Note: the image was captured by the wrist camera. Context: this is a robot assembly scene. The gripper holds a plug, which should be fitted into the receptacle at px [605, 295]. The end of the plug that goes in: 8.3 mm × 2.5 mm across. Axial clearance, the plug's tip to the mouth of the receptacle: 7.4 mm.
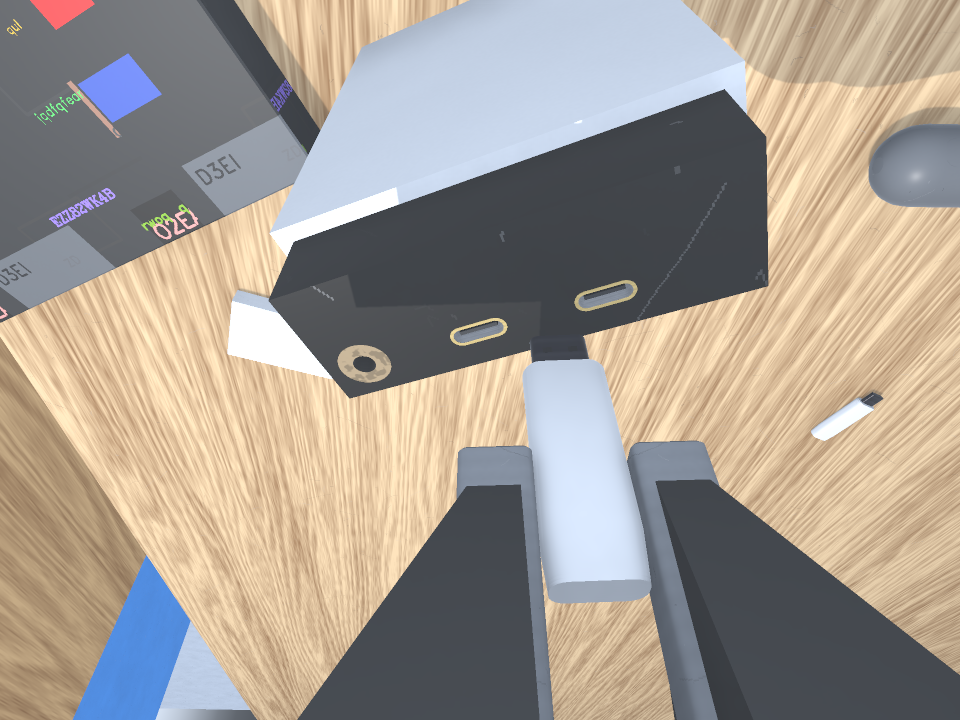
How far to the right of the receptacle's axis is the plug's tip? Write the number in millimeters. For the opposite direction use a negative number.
-8.5
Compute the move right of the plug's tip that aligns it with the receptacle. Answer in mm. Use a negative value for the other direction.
+8.5
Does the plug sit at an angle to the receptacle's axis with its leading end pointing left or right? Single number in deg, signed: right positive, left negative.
-1
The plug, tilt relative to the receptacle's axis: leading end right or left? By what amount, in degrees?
Left, 1 deg
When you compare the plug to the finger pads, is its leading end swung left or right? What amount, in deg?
Left, 1 deg
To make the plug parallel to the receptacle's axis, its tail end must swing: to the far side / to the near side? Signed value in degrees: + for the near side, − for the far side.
-1
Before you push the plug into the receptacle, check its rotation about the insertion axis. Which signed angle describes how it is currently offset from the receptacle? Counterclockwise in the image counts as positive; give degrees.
-18°
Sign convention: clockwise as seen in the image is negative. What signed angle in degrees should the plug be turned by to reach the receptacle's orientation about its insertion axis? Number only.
18
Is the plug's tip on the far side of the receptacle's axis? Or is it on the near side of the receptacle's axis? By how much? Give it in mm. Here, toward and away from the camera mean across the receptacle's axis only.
Far side, 0.3 mm
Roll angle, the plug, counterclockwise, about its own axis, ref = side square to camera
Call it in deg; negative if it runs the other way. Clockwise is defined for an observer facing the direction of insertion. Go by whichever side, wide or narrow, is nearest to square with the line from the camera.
-10
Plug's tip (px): (556, 340)
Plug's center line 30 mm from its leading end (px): (587, 519)
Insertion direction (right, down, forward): [-0.01, -0.70, 0.71]
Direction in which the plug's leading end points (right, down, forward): [-0.02, -0.69, 0.72]
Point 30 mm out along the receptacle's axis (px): (646, 453)
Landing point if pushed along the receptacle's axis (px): (552, 308)
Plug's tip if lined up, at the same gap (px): (613, 327)
